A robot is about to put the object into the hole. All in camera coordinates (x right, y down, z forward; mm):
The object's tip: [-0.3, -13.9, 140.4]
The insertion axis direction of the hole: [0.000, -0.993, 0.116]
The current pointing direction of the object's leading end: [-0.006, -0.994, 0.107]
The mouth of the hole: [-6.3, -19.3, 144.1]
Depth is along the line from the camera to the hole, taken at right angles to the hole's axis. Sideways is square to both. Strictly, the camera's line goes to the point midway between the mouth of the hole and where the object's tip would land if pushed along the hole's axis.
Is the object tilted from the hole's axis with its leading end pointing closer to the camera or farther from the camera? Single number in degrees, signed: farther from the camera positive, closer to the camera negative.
-1
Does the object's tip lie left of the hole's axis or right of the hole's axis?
Right
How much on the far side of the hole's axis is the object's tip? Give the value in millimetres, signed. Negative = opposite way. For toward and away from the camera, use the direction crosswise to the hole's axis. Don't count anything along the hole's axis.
-3
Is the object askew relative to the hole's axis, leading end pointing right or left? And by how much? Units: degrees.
0°
